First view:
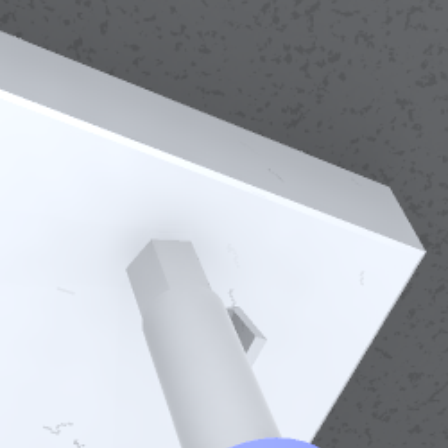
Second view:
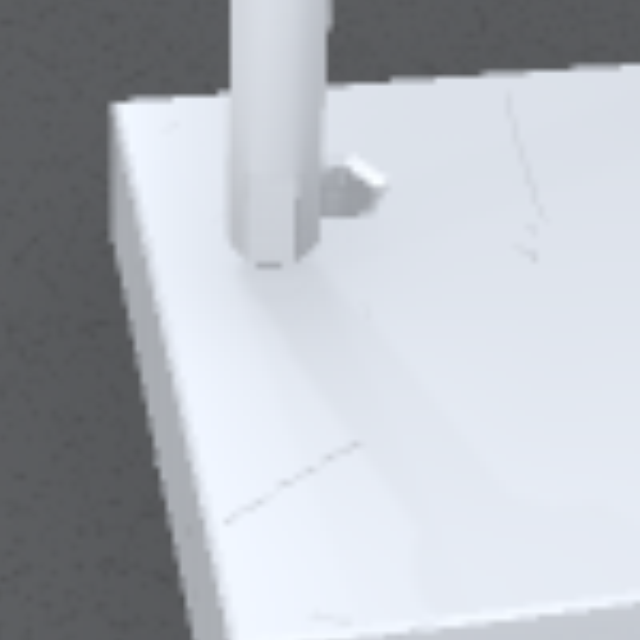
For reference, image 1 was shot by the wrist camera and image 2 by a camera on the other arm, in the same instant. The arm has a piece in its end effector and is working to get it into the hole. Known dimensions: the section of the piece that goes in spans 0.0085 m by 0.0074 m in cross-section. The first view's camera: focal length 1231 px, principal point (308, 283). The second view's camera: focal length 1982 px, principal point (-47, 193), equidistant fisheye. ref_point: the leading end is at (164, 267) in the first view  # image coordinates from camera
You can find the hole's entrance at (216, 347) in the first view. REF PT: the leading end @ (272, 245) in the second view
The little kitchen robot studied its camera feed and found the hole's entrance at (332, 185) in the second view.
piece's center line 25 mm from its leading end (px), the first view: (220, 414)
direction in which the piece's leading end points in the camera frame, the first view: [-0.29, -0.54, 0.79]
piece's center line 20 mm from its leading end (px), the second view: (278, 52)
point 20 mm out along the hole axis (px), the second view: (346, 11)
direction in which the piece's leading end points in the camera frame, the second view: [0.06, 0.85, 0.52]
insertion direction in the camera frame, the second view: [0.05, 0.79, 0.61]
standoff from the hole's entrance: 1.5 mm
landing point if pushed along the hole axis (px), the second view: (271, 258)
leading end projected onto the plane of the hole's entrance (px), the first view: (163, 260)
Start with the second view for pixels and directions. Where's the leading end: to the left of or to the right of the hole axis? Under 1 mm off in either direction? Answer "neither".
left
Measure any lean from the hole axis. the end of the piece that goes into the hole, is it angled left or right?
right
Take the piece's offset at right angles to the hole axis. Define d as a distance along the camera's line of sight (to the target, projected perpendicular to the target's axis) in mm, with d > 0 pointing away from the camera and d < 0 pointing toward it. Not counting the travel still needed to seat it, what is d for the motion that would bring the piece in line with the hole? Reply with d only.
12.0
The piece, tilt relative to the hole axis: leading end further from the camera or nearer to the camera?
nearer
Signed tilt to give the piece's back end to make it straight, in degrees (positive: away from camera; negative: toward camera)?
-6°
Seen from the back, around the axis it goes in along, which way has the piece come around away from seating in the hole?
Clockwise
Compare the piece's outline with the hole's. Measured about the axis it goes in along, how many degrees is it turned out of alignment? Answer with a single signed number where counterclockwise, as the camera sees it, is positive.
-15 degrees
